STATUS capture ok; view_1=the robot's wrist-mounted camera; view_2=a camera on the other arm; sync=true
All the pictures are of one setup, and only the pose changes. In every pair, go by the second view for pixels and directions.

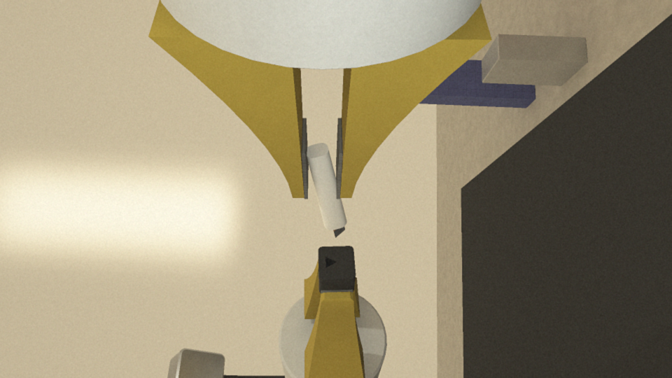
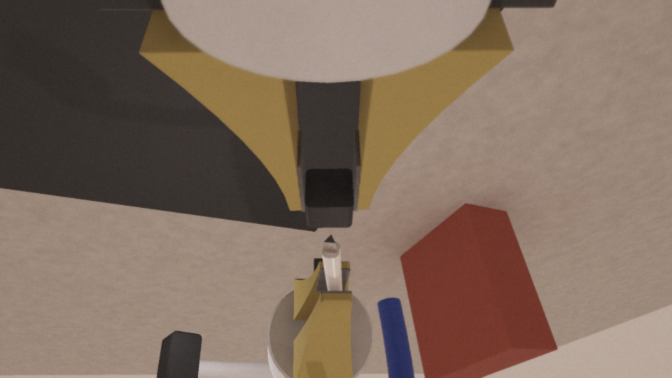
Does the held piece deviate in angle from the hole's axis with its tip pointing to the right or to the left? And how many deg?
3 deg left
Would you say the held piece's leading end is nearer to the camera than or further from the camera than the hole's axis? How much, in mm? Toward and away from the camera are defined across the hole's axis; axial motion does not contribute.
3 mm further
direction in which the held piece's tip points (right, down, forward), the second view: [-0.05, -0.69, -0.72]

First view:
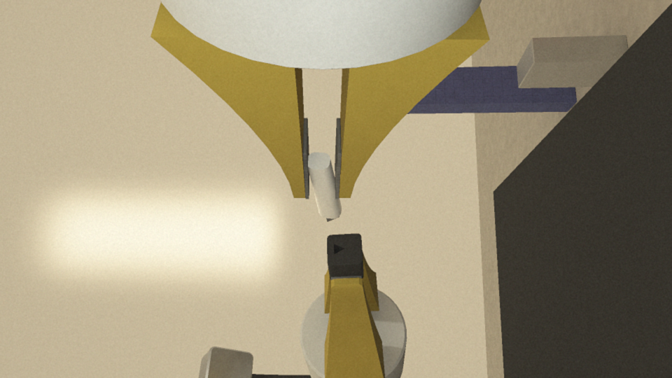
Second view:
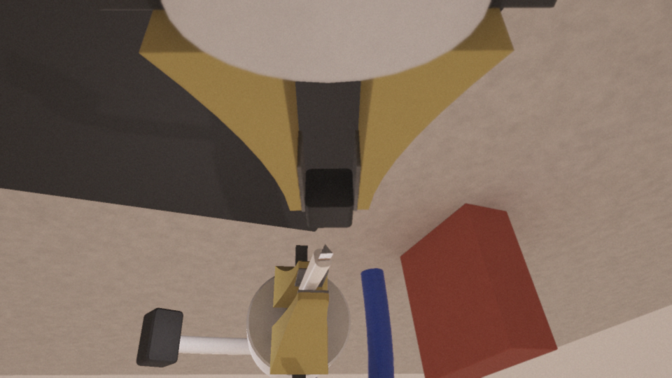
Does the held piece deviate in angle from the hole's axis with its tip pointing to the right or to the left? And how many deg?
14 deg right
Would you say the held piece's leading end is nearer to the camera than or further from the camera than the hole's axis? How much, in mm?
1 mm nearer
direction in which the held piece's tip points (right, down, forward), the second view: [0.25, -0.56, -0.79]
